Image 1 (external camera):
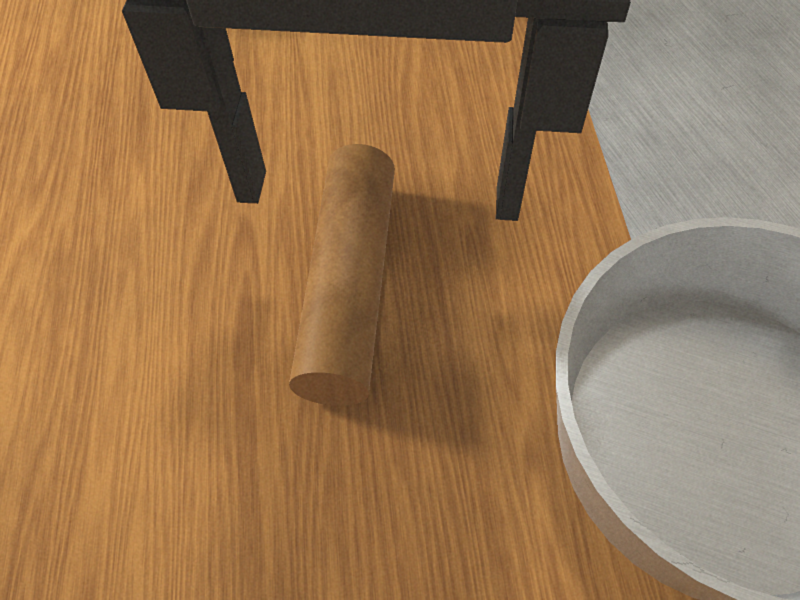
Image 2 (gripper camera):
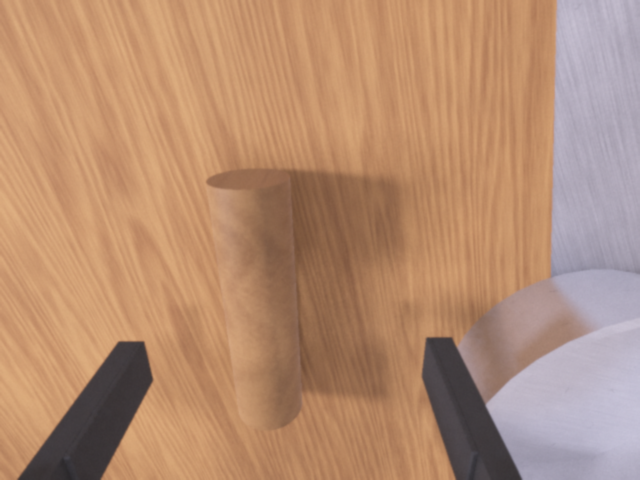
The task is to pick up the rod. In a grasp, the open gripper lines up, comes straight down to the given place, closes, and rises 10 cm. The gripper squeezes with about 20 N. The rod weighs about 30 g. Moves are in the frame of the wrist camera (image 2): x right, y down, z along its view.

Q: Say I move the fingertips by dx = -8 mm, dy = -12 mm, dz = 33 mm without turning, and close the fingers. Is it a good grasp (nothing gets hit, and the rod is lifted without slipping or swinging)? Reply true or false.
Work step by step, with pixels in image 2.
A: Open fingertips: [167, 298] and [377, 295]
Their height above the table: 13 mm
Way in: clear.
The fingers overlap it by 13 mm from their tips.
Width at the pads: 25 mm
Once gripped, the pads press on it head-on.
Weight: about 30 g
Center of mass: [261, 306], 4 mm horizontally from the middle of where it's gripped
The pads can hold that.
Answer: true

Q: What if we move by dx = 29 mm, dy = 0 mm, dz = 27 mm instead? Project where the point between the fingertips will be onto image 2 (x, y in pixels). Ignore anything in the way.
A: [378, 335]

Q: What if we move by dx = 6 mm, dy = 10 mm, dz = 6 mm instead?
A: [308, 386]
